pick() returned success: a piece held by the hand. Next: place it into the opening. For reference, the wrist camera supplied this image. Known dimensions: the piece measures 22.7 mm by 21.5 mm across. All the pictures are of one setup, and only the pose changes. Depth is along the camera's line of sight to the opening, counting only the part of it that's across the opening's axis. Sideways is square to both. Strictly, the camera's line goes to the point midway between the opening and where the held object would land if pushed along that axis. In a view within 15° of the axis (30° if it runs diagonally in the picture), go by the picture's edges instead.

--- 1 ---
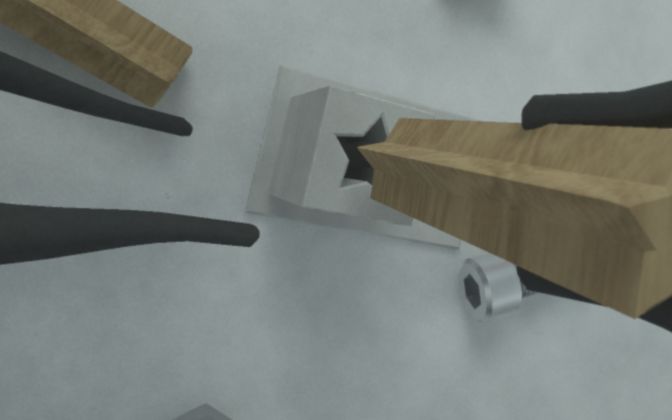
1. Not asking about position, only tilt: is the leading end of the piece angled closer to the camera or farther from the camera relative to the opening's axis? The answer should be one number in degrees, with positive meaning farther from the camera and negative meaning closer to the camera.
+2
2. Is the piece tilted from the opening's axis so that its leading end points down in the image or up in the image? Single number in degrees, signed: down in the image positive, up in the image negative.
-3
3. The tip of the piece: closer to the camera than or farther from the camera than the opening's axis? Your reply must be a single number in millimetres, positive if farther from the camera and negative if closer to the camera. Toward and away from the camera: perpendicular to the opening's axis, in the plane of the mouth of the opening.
+3
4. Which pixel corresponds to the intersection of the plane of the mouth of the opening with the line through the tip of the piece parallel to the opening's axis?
[381, 160]
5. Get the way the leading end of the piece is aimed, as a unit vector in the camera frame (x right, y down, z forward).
[-0.41, -0.04, 0.91]
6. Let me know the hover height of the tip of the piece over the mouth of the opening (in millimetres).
12 mm

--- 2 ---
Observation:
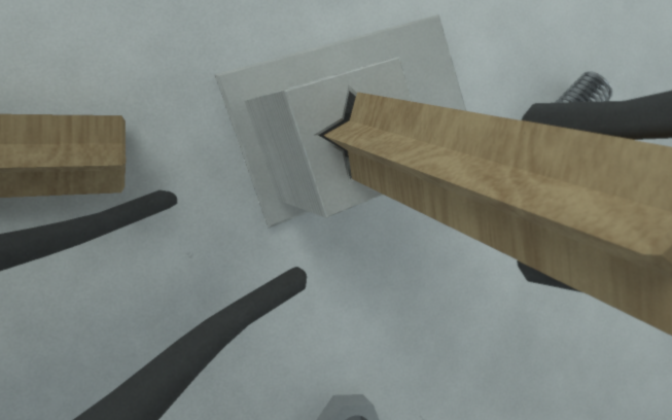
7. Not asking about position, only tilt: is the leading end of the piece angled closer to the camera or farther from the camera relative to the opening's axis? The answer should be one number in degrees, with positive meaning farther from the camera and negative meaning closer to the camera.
-2
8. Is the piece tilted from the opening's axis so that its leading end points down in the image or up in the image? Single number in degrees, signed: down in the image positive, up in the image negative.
-7
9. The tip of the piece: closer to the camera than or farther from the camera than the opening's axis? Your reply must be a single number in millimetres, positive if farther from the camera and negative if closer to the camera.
0
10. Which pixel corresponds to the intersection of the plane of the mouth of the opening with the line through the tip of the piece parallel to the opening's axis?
[364, 135]
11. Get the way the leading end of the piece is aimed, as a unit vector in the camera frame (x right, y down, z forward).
[-0.52, -0.13, 0.84]
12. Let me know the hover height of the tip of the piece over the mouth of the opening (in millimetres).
1 mm

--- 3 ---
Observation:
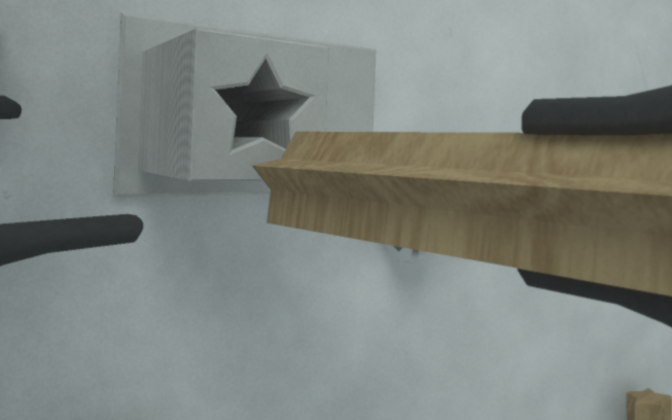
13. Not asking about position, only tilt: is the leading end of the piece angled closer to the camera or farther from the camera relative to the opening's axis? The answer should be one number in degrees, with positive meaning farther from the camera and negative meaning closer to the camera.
-10
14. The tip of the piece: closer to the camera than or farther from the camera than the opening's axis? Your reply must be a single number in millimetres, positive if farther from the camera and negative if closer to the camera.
+6
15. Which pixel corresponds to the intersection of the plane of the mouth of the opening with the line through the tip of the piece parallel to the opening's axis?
[287, 180]
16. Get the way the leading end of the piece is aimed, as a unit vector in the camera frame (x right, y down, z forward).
[-0.75, -0.01, 0.66]
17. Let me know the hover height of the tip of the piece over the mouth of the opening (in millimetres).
3 mm

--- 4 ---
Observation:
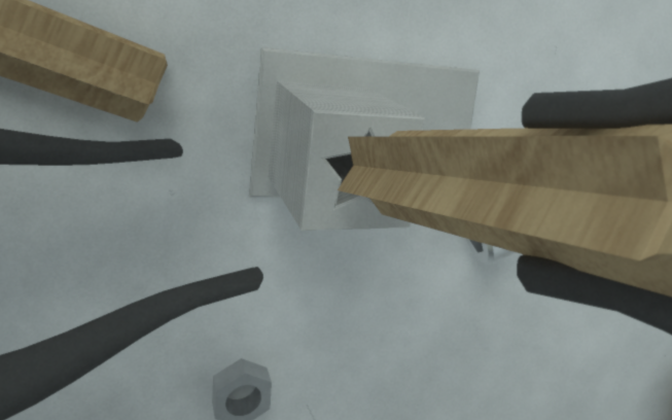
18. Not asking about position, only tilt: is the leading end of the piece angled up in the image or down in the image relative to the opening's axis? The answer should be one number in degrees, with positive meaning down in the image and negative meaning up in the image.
+13
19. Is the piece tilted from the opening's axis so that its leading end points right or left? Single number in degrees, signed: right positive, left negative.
-4
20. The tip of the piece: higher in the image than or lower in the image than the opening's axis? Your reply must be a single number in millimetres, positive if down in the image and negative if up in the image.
-5
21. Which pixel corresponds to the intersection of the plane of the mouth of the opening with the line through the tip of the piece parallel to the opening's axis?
[360, 157]
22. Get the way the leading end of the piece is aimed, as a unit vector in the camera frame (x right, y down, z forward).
[-0.49, 0.00, 0.87]
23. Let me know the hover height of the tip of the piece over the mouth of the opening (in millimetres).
13 mm

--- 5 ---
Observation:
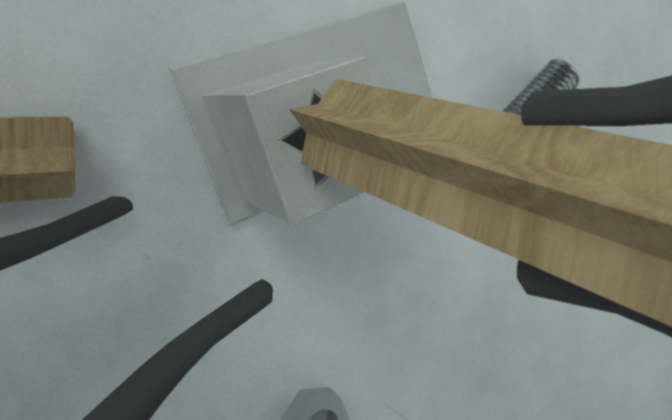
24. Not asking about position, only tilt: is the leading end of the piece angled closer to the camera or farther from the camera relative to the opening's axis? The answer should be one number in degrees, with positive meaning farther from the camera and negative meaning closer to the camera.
-9
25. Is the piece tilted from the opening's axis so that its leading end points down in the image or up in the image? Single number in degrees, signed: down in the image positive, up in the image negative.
-6
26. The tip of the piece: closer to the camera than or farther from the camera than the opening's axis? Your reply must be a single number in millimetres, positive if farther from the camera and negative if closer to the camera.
-2
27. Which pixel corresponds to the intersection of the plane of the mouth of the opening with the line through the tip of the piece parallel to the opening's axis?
[325, 125]
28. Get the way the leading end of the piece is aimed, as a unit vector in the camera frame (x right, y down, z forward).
[-0.65, -0.17, 0.75]
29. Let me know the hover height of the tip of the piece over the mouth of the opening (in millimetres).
2 mm

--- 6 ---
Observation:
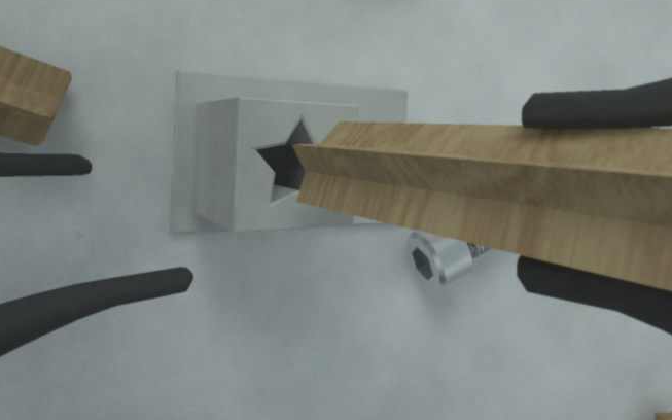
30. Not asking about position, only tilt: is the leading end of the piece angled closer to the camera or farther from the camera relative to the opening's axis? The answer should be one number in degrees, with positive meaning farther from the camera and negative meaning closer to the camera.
-6
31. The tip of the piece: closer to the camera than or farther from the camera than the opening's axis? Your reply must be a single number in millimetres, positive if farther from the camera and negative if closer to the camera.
+3
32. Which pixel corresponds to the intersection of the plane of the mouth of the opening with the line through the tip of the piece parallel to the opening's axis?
[310, 165]
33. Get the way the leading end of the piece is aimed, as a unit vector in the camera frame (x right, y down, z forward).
[-0.65, -0.03, 0.76]
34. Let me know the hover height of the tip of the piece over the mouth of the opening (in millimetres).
12 mm

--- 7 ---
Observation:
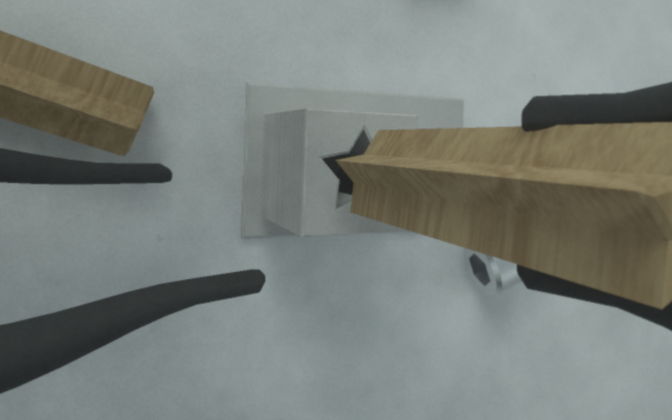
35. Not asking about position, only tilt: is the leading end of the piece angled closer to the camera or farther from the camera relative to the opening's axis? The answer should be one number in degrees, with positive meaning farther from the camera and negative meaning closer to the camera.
0
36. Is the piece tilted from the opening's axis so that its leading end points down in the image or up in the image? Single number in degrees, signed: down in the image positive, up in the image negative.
0
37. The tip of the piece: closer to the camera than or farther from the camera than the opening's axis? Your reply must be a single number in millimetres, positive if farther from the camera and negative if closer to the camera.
0
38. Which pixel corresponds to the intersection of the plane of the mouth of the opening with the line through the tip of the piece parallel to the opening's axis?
[362, 173]
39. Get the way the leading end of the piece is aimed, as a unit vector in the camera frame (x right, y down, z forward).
[-0.49, 0.00, 0.87]
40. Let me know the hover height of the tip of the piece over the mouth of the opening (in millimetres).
9 mm

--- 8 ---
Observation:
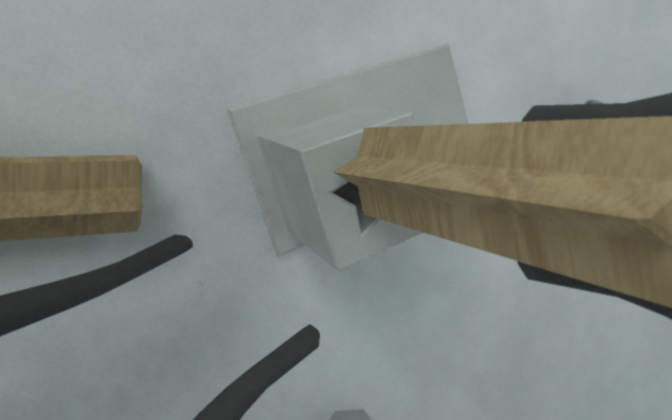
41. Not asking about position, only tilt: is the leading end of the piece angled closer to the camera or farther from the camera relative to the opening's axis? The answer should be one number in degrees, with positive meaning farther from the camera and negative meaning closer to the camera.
+2
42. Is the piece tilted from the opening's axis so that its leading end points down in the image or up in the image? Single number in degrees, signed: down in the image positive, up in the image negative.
+4
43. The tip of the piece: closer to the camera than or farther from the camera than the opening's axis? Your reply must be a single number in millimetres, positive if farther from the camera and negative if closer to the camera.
-4
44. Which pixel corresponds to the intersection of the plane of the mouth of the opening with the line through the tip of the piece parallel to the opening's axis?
[370, 168]
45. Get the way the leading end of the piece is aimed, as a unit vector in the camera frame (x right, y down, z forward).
[-0.49, 0.00, 0.87]
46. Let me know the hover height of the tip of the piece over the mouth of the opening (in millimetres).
3 mm
